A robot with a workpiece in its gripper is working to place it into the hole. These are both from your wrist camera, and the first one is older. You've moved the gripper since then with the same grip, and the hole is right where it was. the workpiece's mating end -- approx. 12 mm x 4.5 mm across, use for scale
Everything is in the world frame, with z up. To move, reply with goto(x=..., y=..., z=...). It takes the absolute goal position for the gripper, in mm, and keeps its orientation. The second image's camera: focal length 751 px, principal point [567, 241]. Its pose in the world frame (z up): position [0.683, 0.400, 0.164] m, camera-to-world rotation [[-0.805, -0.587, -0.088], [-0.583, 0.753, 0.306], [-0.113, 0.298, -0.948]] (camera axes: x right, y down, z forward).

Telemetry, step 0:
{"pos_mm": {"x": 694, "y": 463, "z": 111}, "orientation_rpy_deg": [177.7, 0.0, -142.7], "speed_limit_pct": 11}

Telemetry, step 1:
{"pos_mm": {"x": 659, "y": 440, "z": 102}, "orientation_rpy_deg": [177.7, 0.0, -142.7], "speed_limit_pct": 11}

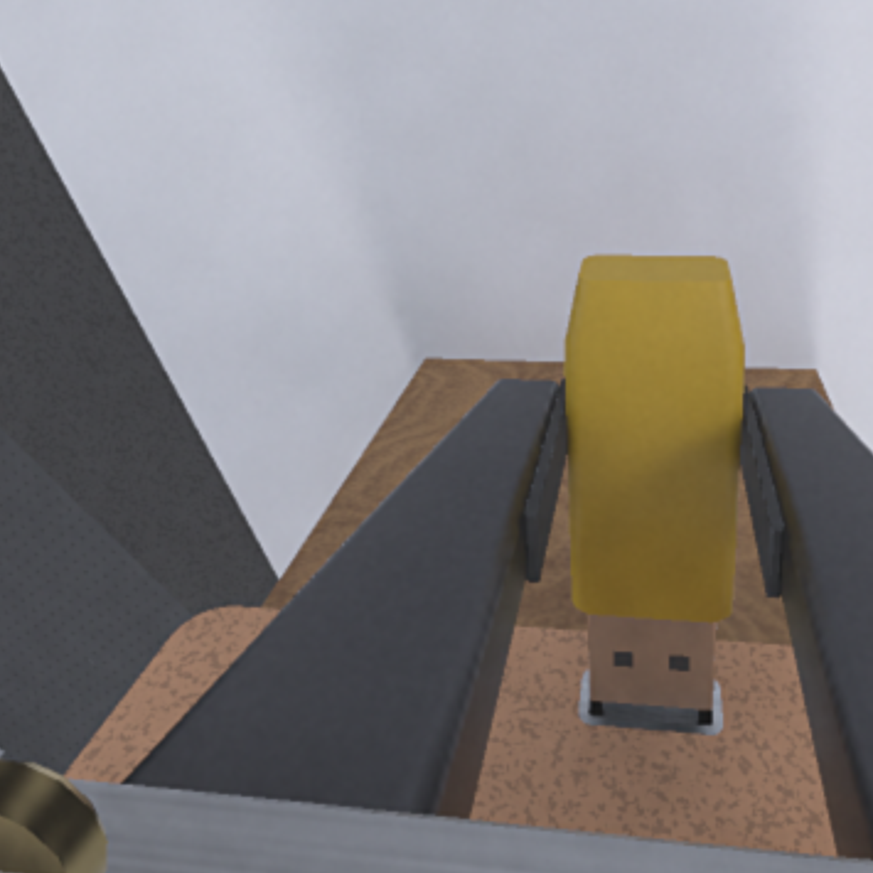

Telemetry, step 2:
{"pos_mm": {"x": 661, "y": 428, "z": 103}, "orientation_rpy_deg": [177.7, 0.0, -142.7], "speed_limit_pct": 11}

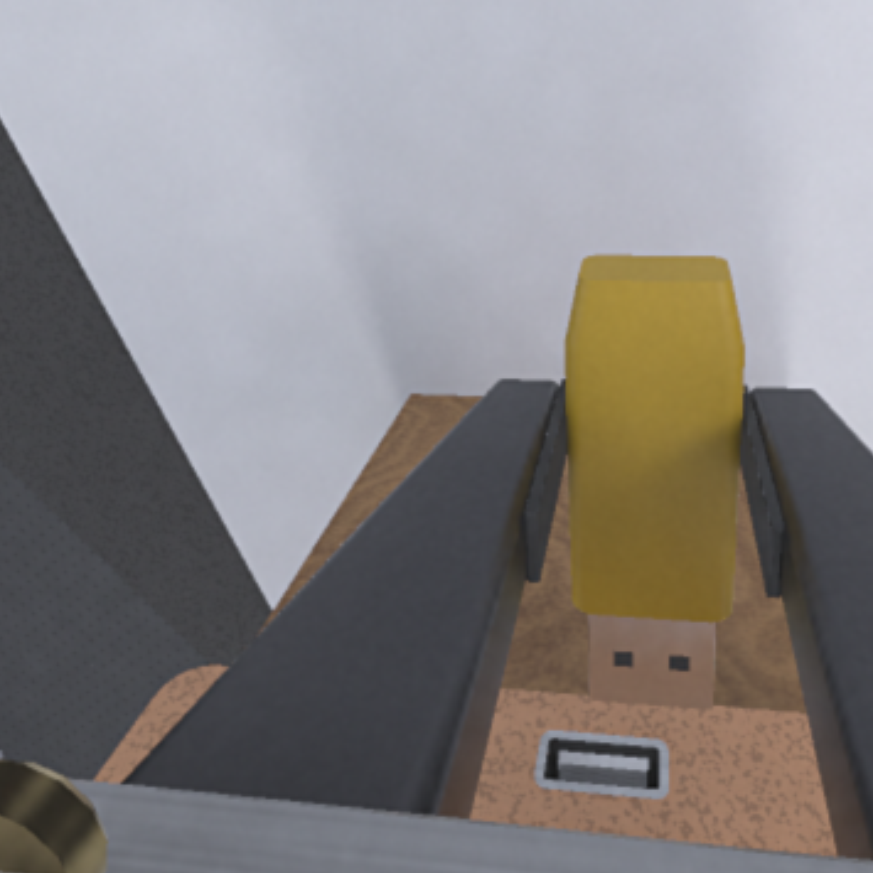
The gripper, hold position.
goto(x=661, y=428, z=103)
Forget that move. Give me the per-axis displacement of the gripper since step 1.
{"x": 2, "y": -12, "z": 1}
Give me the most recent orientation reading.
[177.7, 0.0, -142.7]
